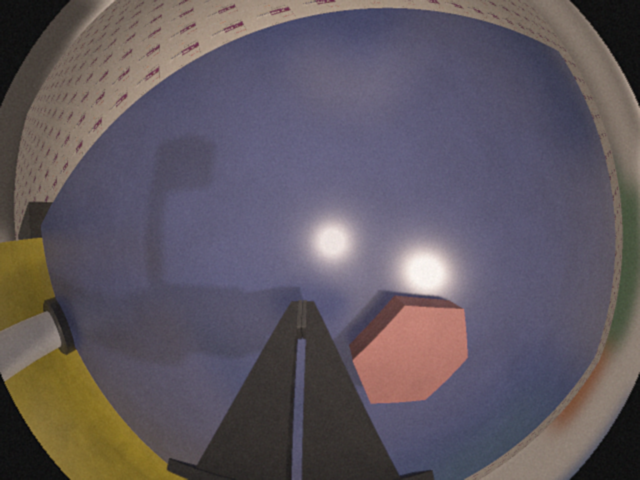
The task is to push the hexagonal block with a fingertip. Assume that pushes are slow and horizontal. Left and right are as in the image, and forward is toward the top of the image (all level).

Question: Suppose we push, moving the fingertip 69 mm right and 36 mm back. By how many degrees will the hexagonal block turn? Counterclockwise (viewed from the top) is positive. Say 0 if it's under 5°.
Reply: 0

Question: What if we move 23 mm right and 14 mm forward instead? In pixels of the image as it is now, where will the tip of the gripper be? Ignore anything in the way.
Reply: (345, 283)
